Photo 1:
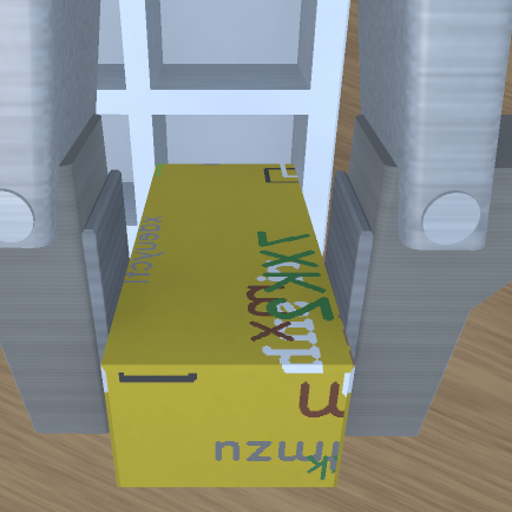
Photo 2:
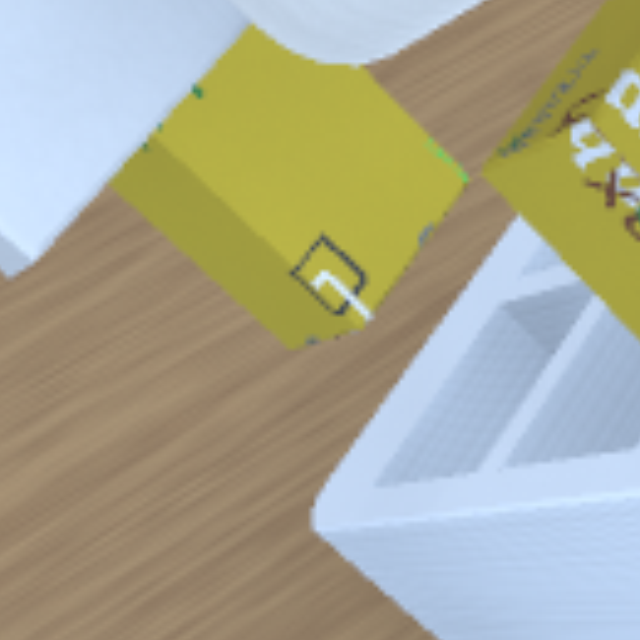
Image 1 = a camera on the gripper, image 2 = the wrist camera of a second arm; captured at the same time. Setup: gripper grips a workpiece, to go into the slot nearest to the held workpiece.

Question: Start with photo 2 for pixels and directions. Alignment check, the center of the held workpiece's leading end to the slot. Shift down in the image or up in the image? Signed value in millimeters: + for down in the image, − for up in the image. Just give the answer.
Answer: 0.8
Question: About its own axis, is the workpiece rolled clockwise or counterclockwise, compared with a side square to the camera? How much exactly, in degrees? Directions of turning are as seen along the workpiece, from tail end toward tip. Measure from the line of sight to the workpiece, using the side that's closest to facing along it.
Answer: Counterclockwise, 28 degrees
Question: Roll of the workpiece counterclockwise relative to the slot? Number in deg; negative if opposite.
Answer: 0
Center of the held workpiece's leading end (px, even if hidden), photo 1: [224, 207]
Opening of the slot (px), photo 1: [229, 173]
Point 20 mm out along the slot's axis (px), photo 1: [229, 211]
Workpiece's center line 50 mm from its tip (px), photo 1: [226, 381]
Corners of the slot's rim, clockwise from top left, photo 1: [151, 114], [308, 114], [299, 226], [158, 225]
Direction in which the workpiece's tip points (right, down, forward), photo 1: [0.00, -0.56, 0.83]
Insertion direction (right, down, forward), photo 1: [0.01, -0.56, 0.83]
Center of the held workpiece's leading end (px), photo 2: [382, 266]
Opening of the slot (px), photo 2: [488, 381]
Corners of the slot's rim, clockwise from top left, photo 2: [499, 303], [609, 272], [476, 472], [370, 488]
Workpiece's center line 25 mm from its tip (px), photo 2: [219, 108]
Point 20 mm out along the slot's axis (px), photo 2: [369, 264]
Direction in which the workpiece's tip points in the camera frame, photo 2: [0.64, 0.66, 0.39]
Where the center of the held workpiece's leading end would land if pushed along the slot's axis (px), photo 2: [493, 375]
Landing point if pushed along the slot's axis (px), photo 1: [225, 172]
